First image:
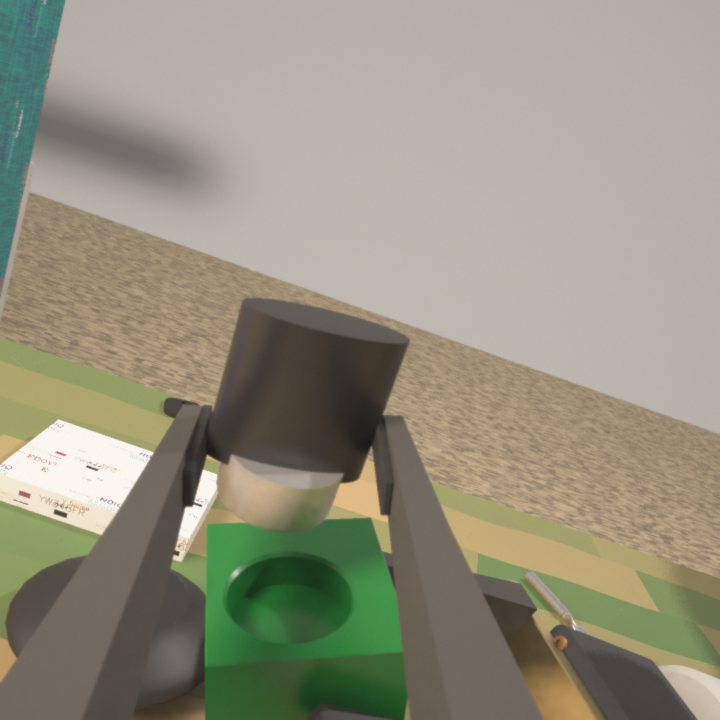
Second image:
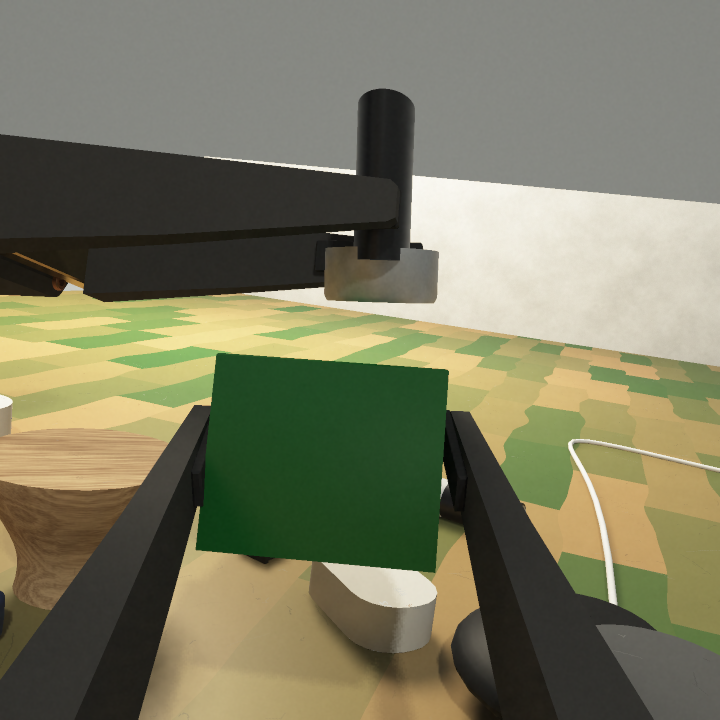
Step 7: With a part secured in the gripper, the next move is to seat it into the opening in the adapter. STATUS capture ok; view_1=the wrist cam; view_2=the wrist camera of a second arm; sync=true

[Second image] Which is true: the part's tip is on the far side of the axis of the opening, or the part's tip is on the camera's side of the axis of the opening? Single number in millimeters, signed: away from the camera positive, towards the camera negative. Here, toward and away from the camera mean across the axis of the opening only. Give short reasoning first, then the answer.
The second image: leading end at x=380, y=301, opening at x=323, y=372
The first image: leading end at x=273, y=496, opening at x=290, y=593
Let g be the gap along the axis, d the offset away from the second image's camera, and s the offset to the right in the second image
s ≈ 12.6 mm
In the second image it looks 19.2 mm out along the axis: 0.99 g - 0.1 d = 19.2
In the first image it looks -5.5 mm across the axis (right is positive): -0.97 d - 0.22 s = -5.5
Solving: g = 19.7 mm, d = 2.8 mm
Final answer: 2.8
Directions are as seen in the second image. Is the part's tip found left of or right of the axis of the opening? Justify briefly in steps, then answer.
Leading end at x=380, y=301, opening at x=323, y=372
Gap along the axis ≈ 19.6 mm
Pushed straight in, it lands at x=374, y=378
Its miss has a component of 50.6 px right
Scale that way ≈ 4.02 px/mm
Offset = 50.6 / 4.02 = 12.6 mm
Final answer: Right
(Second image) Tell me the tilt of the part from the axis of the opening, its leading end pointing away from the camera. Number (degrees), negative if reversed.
12
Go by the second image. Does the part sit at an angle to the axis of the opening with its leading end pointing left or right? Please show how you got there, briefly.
Leading end at x=380, y=301
30 mm back along its center line: x=384, y=181
If it were straight, that would be at x=389, y=188
The difference has a component of 6.3 px left
At about 3.93 px/mm, that's 6.3 / 3.93 = 1.6 mm
Its tail end leans asin(1.6 / 30) = 3° that way, so its leading end points right
Final answer: Right
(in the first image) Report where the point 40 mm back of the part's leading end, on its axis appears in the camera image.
x=319, y=350
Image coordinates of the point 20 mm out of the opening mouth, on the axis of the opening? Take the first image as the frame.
x=294, y=524
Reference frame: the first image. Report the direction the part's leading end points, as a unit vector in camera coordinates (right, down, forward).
[-0.30, 0.88, 0.37]
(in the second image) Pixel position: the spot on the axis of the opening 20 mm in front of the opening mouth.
x=330, y=293
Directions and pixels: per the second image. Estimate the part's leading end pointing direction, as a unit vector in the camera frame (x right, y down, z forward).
[-0.03, 1.00, 0.09]
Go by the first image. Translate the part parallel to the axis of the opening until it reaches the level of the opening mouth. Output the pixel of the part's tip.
x=270, y=561
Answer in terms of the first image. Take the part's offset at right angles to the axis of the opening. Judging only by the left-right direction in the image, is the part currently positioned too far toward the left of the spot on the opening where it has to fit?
Yes
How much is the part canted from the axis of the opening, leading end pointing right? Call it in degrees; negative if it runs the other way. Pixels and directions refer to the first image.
-13
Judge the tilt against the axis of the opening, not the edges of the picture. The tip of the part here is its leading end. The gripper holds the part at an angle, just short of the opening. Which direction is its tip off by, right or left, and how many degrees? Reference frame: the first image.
Left, 13 degrees
